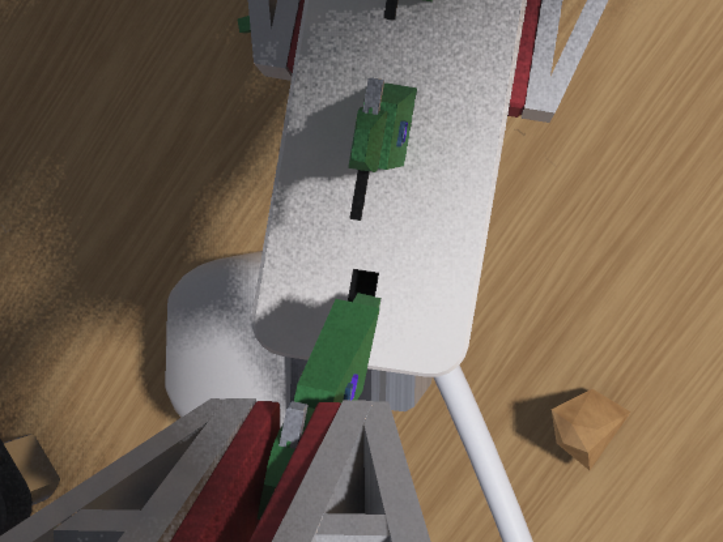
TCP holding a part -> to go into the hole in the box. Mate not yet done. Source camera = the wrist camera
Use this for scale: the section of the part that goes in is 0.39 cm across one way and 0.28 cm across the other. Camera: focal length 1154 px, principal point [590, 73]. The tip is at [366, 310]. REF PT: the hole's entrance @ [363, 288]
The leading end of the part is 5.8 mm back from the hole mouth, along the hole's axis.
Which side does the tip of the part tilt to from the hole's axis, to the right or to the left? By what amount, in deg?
4.3° right

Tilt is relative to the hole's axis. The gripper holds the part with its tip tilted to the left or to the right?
The tip is tilted to the right.

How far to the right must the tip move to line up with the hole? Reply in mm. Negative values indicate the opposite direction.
-1.0

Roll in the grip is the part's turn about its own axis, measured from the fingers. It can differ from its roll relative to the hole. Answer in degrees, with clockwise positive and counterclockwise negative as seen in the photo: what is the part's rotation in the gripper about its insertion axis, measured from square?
+11.7°

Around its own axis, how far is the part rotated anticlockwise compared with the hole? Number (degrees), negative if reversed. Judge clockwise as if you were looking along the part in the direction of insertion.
-3.0

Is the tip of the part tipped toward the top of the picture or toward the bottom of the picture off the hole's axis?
Up

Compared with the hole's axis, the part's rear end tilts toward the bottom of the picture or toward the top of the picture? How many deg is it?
7.9° down

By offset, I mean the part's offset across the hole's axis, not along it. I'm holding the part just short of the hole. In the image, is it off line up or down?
down
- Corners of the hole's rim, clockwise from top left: [353, 268], [379, 272], [373, 307], [347, 303]
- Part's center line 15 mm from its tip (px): [339, 363]
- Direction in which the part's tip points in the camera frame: [-0.01, -0.15, 0.99]
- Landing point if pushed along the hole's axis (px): [371, 300]
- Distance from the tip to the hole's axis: 1.8 mm
